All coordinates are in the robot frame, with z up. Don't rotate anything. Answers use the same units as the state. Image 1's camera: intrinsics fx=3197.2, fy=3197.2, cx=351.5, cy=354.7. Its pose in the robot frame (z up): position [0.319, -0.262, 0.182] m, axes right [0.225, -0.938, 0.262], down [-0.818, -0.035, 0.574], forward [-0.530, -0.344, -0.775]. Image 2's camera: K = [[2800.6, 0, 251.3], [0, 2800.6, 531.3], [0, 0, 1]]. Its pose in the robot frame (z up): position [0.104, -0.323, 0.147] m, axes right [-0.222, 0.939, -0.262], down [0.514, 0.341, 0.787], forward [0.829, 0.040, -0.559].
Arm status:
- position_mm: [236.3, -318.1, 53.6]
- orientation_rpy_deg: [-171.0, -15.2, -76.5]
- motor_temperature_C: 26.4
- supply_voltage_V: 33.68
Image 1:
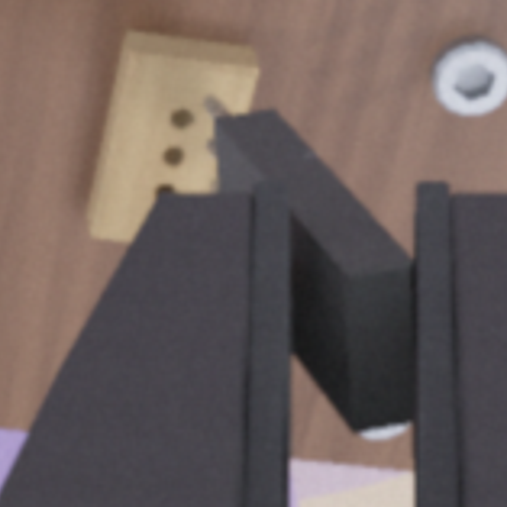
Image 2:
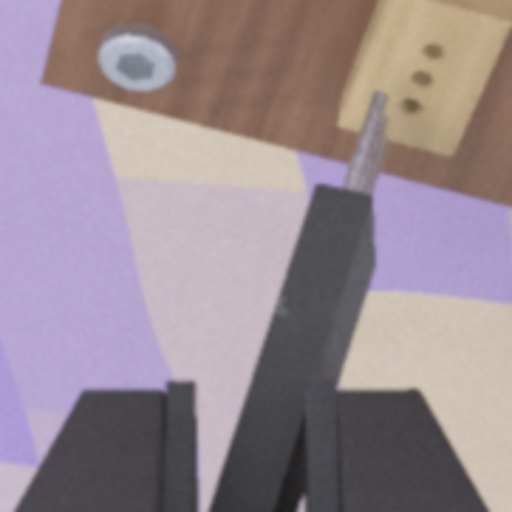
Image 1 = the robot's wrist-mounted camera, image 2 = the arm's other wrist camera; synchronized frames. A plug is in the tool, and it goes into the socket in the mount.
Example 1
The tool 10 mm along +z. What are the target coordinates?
[236.3, -318.1, 63.6]

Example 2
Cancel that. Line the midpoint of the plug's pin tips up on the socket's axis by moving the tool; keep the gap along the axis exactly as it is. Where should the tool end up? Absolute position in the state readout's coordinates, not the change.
[234.1, -316.4, 53.4]
